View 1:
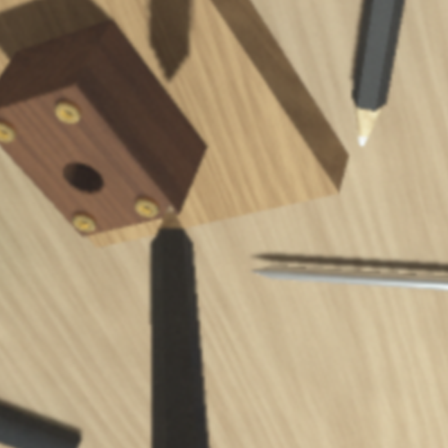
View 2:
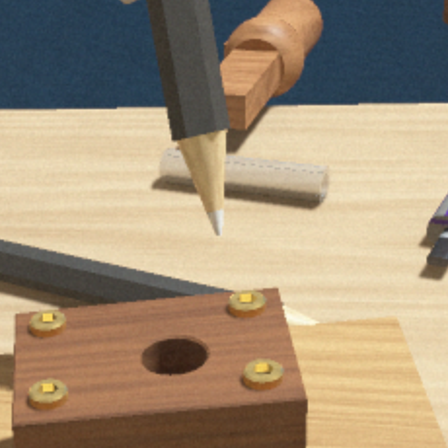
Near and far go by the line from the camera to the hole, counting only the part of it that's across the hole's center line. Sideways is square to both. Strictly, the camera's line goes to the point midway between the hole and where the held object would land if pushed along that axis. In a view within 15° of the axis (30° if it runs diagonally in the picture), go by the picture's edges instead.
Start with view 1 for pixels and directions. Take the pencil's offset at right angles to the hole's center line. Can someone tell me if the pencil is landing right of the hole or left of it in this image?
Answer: It's landing right of it.
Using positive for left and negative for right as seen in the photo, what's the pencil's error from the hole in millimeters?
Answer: -21 mm
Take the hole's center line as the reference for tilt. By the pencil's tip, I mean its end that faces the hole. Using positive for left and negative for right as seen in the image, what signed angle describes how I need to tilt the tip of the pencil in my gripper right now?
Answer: -10.5°
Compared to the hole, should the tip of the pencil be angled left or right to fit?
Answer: Right.
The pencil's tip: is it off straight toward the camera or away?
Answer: Away, by 25.0°.
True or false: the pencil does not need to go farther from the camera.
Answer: False
